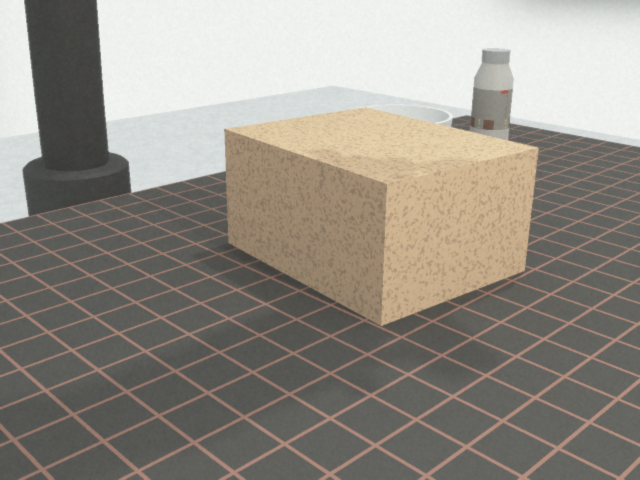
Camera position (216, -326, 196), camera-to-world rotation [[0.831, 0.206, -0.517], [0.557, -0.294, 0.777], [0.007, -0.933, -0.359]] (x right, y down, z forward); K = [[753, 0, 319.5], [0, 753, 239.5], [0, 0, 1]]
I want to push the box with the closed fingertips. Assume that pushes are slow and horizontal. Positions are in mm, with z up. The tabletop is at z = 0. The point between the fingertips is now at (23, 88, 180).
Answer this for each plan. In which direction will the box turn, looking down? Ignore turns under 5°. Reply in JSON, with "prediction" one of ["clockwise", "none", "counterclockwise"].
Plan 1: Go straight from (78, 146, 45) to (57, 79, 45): {"prediction": "clockwise"}
